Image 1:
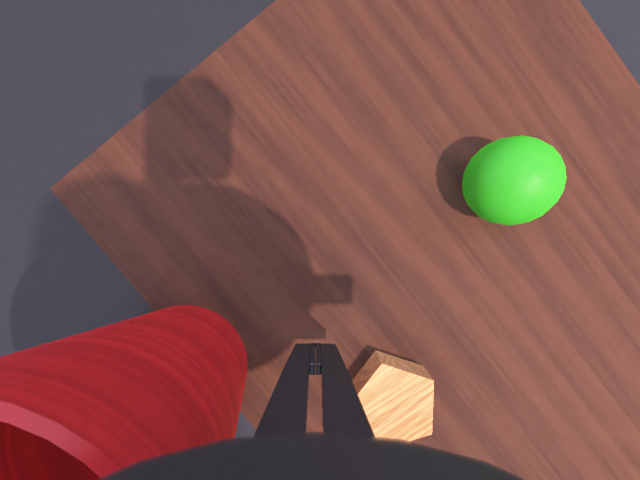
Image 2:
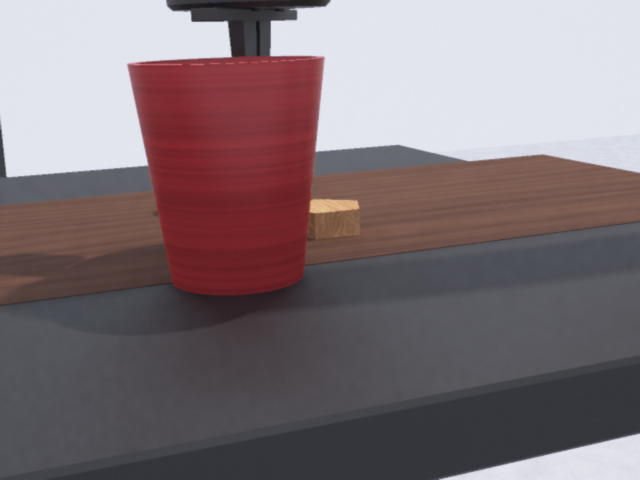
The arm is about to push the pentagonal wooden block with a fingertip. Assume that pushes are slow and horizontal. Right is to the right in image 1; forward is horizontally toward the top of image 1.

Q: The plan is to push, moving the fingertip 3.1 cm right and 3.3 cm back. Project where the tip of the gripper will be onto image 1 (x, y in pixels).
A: [380, 414]

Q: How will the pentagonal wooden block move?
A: It slides, and turns counterclockwise by about 20° (seen from above).

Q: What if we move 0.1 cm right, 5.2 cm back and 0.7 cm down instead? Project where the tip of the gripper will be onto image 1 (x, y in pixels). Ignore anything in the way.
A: [318, 443]

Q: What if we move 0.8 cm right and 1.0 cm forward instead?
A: [333, 327]

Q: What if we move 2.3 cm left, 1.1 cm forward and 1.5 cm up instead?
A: [260, 336]
